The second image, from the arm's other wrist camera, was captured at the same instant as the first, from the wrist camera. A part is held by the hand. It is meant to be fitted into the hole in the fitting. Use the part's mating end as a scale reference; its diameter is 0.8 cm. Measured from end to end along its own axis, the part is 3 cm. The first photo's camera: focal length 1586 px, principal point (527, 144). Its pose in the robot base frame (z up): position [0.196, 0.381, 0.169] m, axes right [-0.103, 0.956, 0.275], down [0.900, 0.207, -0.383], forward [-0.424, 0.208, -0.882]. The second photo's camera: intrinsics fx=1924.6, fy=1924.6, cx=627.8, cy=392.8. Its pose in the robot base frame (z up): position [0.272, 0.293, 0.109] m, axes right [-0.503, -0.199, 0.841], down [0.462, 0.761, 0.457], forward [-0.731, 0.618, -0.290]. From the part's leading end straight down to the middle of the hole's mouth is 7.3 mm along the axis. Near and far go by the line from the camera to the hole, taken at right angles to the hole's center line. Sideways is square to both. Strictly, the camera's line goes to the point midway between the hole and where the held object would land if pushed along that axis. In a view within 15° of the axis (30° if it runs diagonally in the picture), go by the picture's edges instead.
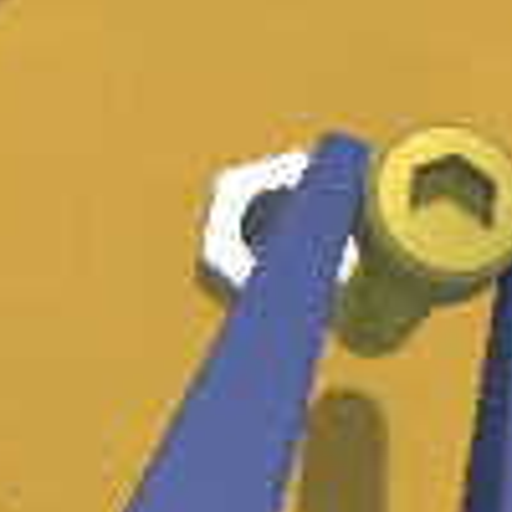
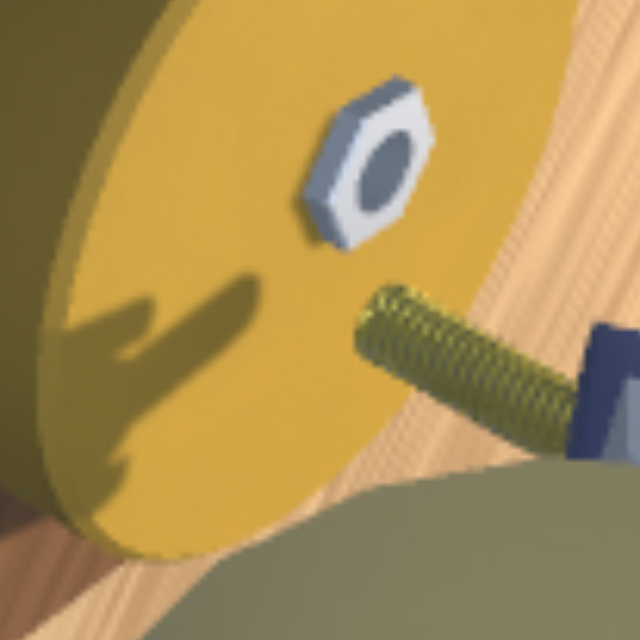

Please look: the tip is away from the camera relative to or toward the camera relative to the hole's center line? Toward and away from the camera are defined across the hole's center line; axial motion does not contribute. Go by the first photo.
toward
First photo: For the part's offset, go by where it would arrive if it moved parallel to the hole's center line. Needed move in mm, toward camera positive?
-6.5 mm
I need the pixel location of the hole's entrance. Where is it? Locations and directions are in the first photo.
(285, 228)
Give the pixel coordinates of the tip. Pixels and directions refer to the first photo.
(370, 315)
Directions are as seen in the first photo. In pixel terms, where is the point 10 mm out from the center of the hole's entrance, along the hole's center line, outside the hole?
(301, 190)
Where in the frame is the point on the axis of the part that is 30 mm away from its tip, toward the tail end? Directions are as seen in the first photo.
(452, 198)
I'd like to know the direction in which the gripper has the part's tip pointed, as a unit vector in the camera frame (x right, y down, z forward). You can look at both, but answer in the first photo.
[-0.28, 0.37, 0.88]
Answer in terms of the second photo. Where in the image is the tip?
(378, 318)
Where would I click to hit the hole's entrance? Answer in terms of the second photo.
(384, 172)
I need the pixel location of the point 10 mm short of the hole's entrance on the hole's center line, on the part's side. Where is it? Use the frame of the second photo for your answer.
(472, 218)
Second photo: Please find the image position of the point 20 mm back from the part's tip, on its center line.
(559, 421)
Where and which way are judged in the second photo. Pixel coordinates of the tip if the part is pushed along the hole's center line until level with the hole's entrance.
(314, 282)
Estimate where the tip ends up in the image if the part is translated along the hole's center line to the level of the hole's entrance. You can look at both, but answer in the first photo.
(355, 338)
